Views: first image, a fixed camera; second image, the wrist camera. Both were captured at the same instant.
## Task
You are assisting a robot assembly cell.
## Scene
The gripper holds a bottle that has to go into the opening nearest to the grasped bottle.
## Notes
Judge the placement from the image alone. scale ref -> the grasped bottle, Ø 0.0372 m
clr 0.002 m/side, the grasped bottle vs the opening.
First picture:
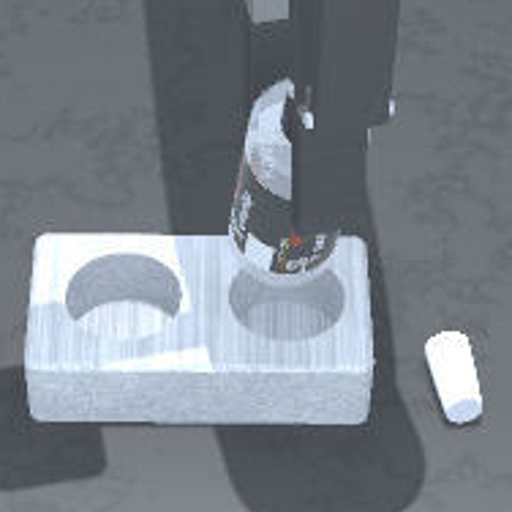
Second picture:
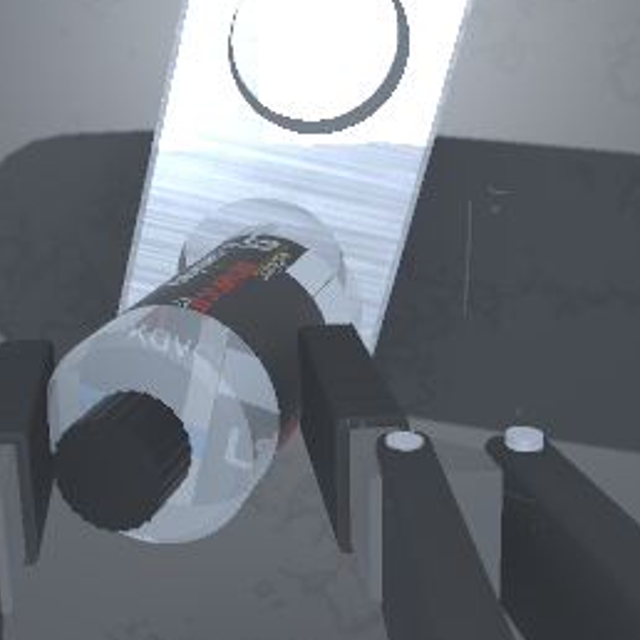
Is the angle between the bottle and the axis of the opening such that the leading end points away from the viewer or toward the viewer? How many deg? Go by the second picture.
1° toward
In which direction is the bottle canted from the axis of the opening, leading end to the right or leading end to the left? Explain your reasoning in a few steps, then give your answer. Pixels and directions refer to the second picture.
Leading end at [280, 302]
50 mm back along its center line: [200, 382]
If it were straight, that would be at [281, 386]
The difference has a component of 81.4 px to the left
At about 5.58 px/mm, that's 81.4 / 5.58 = 14.6 mm
Its back end leans asin(14.6 / 50) = 17° that way, so its leading end points to the right
=> Right
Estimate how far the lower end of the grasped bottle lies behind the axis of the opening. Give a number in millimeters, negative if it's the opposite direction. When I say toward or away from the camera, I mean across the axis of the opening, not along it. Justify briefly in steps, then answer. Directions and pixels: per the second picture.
The second picture: leading end at [280, 302], opening at [260, 279]
The first picture: leading end at [281, 240], opening at [286, 296]
Let g be the gap along the axis, d the offset away from the second picture's camera, and s the offset to the right in the second picture
s ≈ 4.8 mm
In the second picture it looks 4.9 mm out along the axis: 0.28 g + 0.96 d - 0.03 s = 4.9
In the first picture it looks 19.3 mm out along the axis: 0.67 g + 0.2 d + 0.72 s = 19.3
Solving: g = 24.2 mm, d = -1.8 mm
=> -1.8
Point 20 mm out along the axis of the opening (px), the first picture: [289, 258]
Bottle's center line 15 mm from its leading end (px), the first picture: [286, 220]
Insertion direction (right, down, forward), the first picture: [0.00, 0.66, 0.75]
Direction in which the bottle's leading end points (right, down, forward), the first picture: [-0.08, 0.42, 0.90]
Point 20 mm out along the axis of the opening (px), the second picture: [259, 304]
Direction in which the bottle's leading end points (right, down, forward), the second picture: [0.44, -0.26, 0.86]
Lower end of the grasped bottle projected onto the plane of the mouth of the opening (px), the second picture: [280, 273]
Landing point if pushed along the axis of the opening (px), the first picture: [278, 287]
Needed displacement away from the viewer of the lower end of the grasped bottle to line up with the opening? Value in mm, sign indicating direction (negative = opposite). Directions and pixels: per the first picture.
-4.2
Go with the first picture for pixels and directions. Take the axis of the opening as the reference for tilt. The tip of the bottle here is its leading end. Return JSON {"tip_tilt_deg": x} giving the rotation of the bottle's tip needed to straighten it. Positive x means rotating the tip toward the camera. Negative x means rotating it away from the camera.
{"tip_tilt_deg": 16}
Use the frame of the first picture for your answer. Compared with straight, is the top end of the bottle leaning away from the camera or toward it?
Toward
